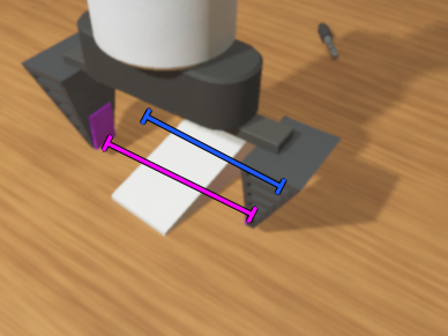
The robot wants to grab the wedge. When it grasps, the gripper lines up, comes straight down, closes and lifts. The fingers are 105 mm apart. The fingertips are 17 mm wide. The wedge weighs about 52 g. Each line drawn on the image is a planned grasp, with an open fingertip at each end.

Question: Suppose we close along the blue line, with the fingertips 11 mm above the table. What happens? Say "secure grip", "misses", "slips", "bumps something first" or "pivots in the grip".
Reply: secure grip
